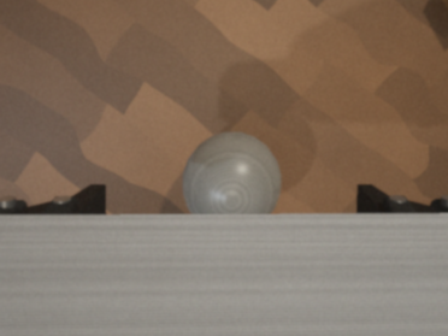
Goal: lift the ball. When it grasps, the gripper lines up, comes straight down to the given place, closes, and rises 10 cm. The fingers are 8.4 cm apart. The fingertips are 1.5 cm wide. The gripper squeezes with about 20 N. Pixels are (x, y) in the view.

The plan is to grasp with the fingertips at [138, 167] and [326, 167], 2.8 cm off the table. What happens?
It's held firmly, and lifts cleanly.
